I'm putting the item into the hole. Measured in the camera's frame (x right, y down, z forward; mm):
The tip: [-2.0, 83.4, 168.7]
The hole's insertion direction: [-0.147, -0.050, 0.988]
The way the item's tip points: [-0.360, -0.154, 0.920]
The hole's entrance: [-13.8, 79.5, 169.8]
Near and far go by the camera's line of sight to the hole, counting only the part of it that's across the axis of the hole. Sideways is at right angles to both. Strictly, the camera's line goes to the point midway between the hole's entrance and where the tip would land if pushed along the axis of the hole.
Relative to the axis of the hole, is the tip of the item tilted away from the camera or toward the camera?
Toward
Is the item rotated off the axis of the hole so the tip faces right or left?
Left
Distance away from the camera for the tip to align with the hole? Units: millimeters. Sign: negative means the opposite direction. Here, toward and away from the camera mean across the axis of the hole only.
-5.8
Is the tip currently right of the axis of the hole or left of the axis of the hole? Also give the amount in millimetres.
Right, 10.6 mm
